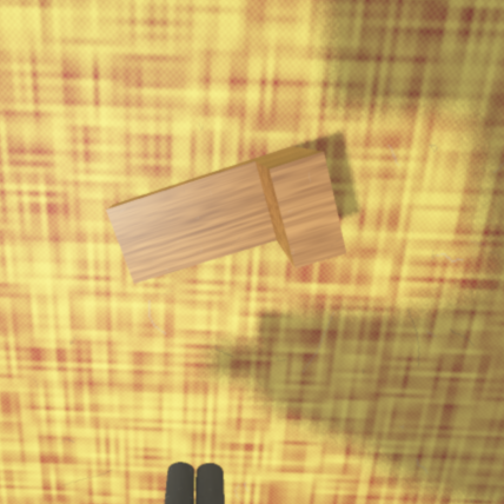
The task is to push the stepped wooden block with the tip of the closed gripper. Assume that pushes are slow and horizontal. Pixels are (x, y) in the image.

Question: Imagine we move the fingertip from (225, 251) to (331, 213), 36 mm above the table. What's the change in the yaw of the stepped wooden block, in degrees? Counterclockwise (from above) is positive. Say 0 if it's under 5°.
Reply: 14
